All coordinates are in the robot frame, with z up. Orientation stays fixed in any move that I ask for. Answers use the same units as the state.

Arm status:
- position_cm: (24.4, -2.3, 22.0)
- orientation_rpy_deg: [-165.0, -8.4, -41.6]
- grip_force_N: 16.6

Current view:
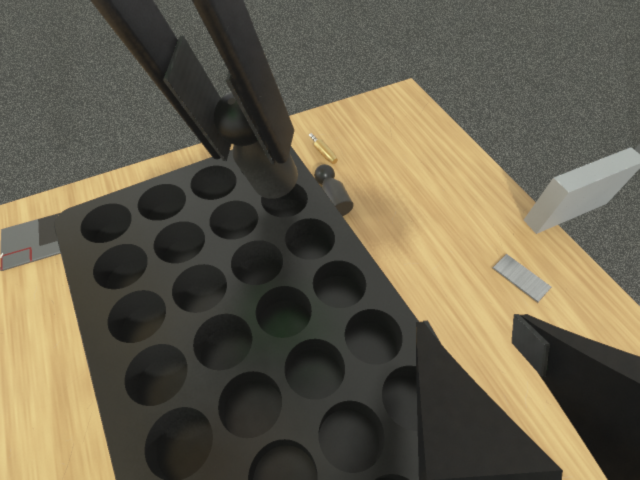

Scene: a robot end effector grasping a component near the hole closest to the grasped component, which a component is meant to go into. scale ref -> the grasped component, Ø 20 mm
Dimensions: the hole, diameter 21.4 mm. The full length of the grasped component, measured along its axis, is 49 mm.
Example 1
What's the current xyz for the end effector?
(24.4, -2.3, 22.0)
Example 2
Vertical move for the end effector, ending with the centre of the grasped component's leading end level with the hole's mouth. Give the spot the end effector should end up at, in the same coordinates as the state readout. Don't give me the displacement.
(24.4, -2.3, 20.4)
